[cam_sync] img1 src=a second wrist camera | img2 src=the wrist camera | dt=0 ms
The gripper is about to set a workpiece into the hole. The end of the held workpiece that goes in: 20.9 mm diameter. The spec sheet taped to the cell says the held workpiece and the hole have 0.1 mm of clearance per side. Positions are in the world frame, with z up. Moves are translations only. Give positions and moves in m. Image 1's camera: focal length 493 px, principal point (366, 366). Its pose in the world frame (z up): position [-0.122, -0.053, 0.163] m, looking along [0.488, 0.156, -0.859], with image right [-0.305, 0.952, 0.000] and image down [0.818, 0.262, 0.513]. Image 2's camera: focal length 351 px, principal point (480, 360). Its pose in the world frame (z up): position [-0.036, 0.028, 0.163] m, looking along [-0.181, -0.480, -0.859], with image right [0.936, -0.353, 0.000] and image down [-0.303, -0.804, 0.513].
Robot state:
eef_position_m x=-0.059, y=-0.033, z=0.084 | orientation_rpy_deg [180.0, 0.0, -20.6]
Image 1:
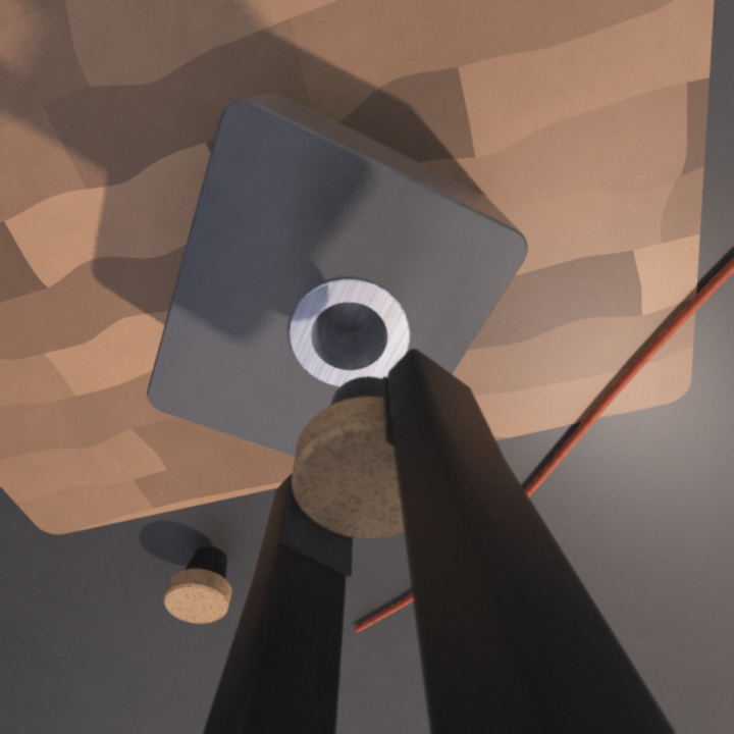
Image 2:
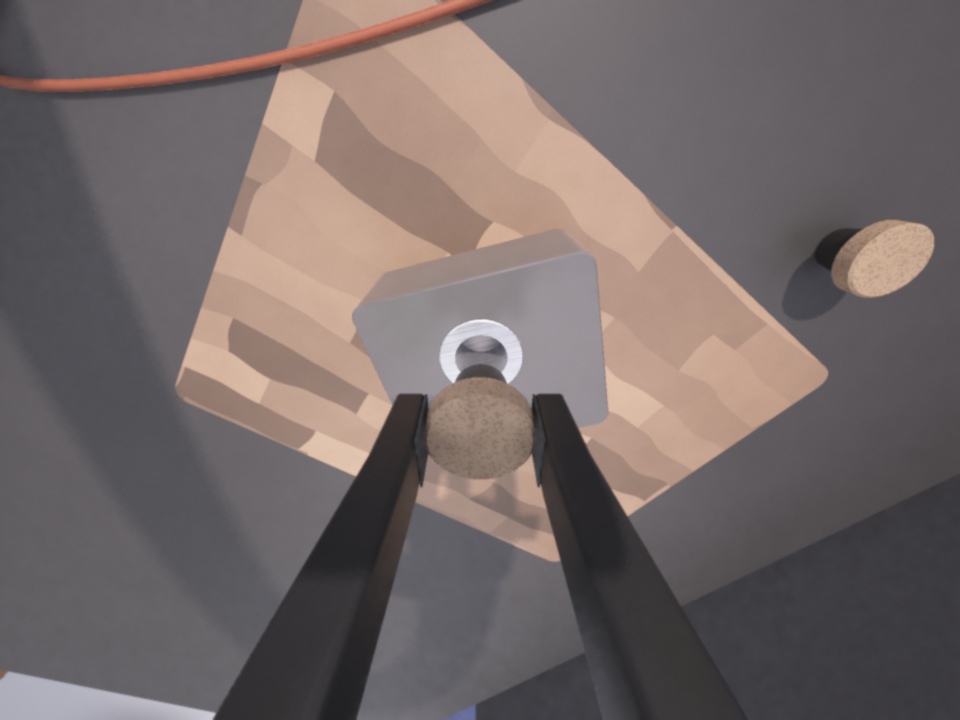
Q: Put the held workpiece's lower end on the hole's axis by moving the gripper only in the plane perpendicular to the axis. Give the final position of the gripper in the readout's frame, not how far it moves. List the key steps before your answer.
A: Now at x=-0.059, y=-0.033, z=0.084
Move by x=-0.002, y=-0.006, z=0.000
x: -0.059 - 0.002 = -0.061
y: -0.033 - 0.006 = -0.039
z: 0.084 + 0.000 = 0.084
=> x=-0.061, y=-0.039, z=0.084

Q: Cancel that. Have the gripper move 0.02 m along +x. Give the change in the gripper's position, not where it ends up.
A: x=0.020, y=0.000, z=0.000
